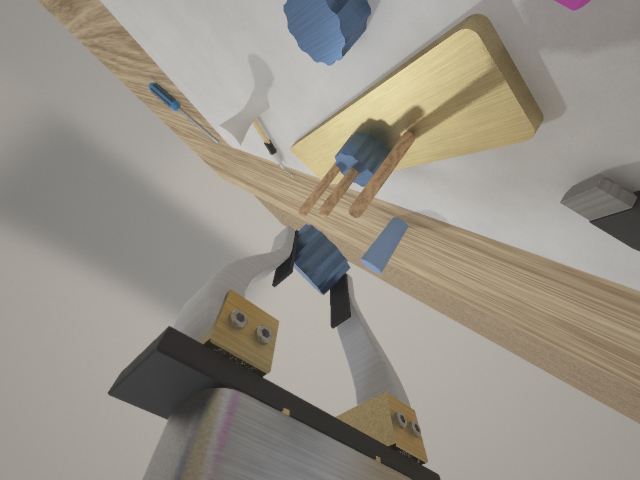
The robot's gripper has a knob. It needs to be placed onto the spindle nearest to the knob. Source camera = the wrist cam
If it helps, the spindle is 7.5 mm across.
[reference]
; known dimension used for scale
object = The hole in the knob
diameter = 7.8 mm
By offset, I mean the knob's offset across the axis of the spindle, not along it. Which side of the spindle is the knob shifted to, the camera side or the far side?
The far side, 6 mm.
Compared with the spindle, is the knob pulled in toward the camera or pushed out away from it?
Pushed out
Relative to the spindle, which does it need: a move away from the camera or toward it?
toward
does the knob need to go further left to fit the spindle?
no
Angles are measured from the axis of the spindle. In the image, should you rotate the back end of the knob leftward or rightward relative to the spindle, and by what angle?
Rightward, 10°
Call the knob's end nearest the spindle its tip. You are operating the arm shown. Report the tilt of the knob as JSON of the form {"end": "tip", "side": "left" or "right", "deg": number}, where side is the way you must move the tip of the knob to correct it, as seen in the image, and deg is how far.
{"end": "tip", "side": "left", "deg": 10}
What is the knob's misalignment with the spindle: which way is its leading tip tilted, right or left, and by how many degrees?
Right, 10 degrees
